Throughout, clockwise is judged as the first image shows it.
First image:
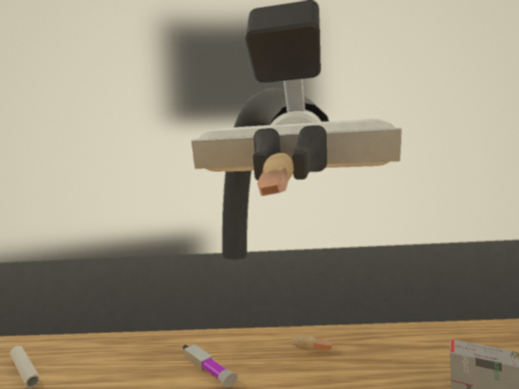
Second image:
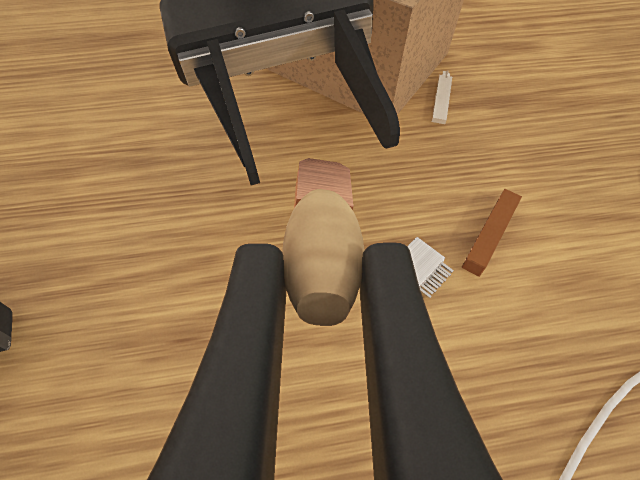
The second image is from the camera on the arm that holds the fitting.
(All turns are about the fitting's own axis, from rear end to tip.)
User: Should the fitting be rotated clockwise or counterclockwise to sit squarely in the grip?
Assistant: clockwise

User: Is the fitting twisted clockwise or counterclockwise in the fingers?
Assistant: counterclockwise
